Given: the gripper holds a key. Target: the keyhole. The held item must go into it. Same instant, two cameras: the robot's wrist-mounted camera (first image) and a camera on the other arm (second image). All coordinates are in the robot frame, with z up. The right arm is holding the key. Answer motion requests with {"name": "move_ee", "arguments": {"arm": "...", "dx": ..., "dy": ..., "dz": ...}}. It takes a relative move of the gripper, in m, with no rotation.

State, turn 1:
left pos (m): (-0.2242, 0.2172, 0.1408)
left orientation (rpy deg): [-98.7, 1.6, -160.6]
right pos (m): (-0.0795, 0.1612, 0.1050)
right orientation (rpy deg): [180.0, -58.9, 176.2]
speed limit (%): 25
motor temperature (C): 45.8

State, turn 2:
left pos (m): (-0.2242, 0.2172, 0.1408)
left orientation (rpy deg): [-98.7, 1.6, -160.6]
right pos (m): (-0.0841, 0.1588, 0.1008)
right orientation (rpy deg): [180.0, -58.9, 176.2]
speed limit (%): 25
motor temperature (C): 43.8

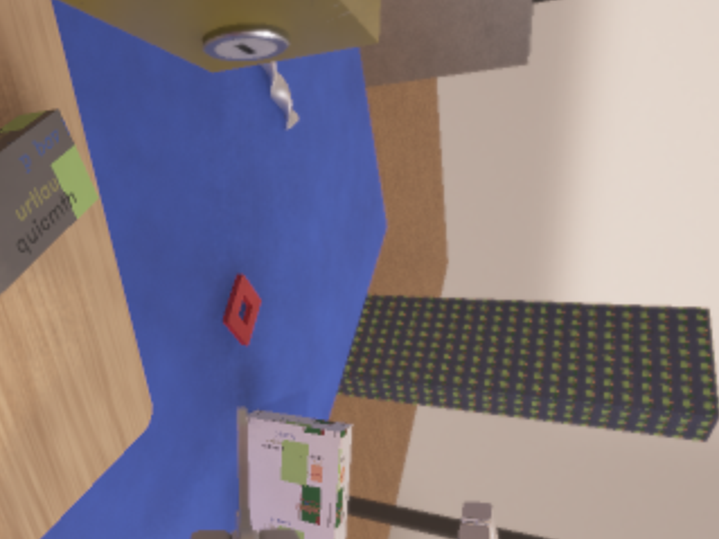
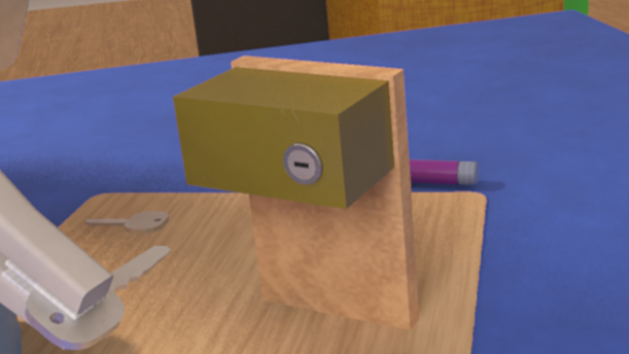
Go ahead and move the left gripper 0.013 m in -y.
{"name": "move_ee", "arguments": {"arm": "left", "dx": 0.0000, "dy": -0.0130, "dz": 0.0000}}

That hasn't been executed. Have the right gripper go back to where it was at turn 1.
{"name": "move_ee", "arguments": {"arm": "right", "dx": 0.0046, "dy": 0.0024, "dz": 0.0042}}

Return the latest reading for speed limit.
25%
